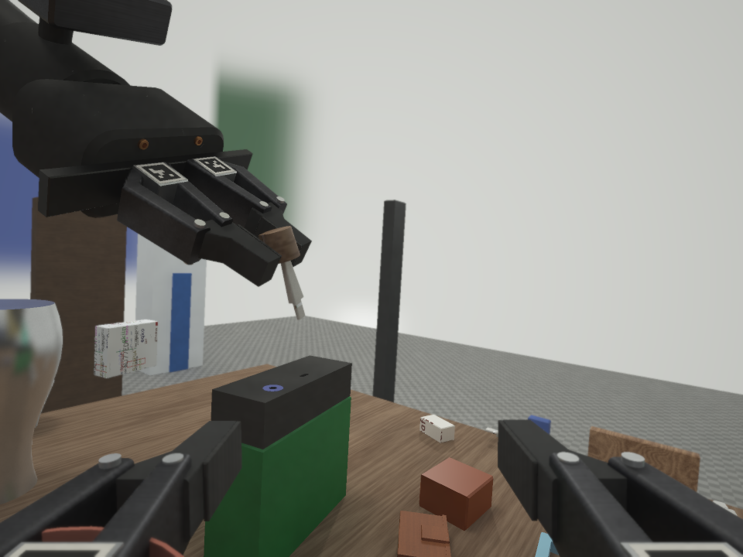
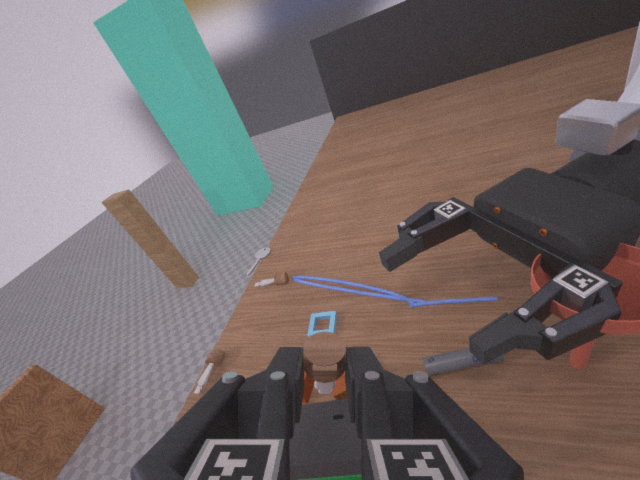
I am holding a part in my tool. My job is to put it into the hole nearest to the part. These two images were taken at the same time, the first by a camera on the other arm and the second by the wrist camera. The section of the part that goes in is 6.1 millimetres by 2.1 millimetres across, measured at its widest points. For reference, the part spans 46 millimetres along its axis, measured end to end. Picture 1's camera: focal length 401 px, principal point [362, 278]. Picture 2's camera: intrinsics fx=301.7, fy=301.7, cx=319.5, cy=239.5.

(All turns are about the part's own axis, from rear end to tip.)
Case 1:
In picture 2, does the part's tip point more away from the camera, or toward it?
Away
